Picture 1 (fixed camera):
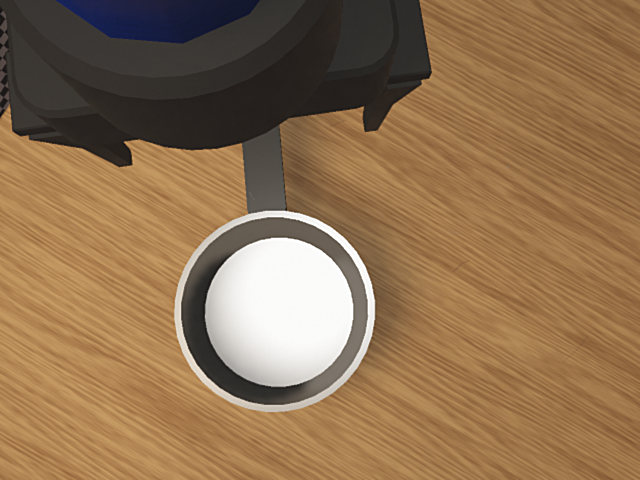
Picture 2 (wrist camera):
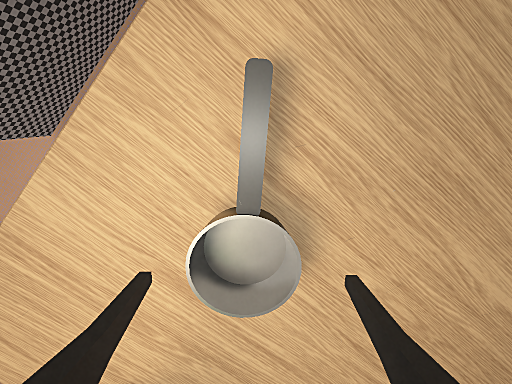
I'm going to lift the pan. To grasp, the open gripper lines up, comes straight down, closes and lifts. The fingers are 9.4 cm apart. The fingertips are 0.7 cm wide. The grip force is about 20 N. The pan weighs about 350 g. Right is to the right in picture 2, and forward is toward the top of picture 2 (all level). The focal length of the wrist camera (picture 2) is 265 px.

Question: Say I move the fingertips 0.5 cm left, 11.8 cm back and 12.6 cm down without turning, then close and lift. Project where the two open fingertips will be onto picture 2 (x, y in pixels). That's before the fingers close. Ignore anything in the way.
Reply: (202, 305) and (290, 306)

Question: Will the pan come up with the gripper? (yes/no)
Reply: no

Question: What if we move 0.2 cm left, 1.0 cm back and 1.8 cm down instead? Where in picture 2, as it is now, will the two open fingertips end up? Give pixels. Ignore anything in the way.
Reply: (162, 274) and (329, 277)

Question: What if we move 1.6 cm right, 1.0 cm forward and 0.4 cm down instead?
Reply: (186, 252) and (376, 256)
